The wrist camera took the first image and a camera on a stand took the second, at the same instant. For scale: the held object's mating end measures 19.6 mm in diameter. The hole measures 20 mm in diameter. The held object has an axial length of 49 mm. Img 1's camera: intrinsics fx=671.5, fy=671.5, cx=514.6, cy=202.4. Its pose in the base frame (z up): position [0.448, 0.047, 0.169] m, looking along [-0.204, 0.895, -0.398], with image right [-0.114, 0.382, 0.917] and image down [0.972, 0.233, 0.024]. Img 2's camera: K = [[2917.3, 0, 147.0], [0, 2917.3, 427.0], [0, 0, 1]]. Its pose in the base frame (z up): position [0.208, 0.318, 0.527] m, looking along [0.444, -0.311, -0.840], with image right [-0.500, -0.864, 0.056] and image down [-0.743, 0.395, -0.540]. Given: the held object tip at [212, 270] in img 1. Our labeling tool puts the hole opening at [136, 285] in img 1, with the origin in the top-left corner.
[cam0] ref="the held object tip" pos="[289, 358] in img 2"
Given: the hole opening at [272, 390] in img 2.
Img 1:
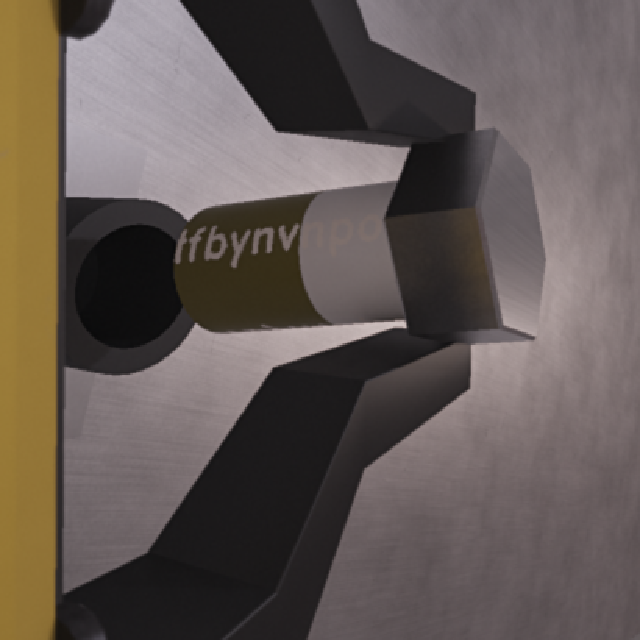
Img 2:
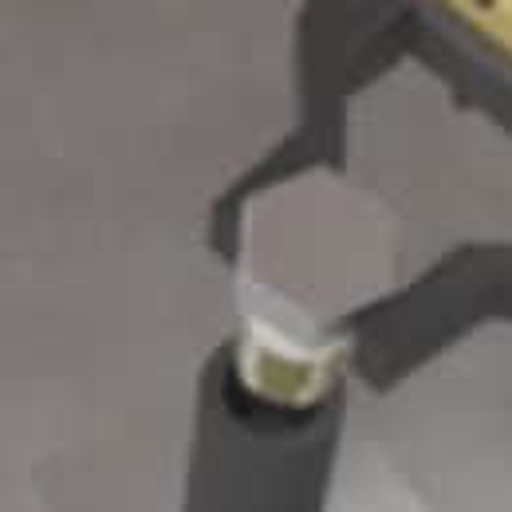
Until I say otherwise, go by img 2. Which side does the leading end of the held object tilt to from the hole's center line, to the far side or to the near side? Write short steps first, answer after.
If it were straight, the held object would be seen about 35° from end-on
It's seen about 24° from end-on
Its back end leans 35 - 24 = 11° to the near side, so its leading end points to the far side
Answer: far side
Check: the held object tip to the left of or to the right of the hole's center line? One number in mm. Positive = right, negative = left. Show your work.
Leading end at [289, 358], hole at [272, 390]
Gap along the axis ≈ 15.4 mm
Pushed straight in, it lands at [281, 404]
Its miss has a component of 10.8 px right
Scale that way ≈ 5.32 px/mm
Offset = 10.8 / 5.32 = 2.0 mm
Answer: 2.0
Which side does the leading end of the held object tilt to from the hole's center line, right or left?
left
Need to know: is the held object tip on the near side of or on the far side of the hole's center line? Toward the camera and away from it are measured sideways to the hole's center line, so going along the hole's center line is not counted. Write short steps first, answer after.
Img 2: leading end at [289, 358], hole at [272, 390]
Img 1: leading end at [212, 270], hole at [136, 285]
Let g be the gap along the axis, d the offset away from img 2's camera, and s the offset to the right in img 2
s ≈ 2.0 mm
In img 2 it looks 6.1 mm out along the axis: 0.56 g + 0.83 d = 6.1
In img 1 it looks 9.8 mm out along the axis: 0.61 g - 0.52 d - 0.6 s = 9.8
Solving: g = 15.4 mm, d = -3.1 mm
Answer: near side
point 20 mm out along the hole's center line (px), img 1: [229, 295]
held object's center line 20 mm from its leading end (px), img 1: [326, 258]
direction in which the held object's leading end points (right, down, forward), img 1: [-0.95, 0.12, 0.28]
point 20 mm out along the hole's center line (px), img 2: [282, 329]
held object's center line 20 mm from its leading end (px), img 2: [301, 314]
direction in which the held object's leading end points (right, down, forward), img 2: [-0.06, 0.37, 0.93]
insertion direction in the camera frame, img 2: [-0.06, 0.54, 0.84]
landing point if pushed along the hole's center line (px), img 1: [143, 264]
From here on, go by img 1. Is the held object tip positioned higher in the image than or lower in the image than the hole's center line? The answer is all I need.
higher
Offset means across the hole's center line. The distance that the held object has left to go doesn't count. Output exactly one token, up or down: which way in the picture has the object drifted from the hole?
up
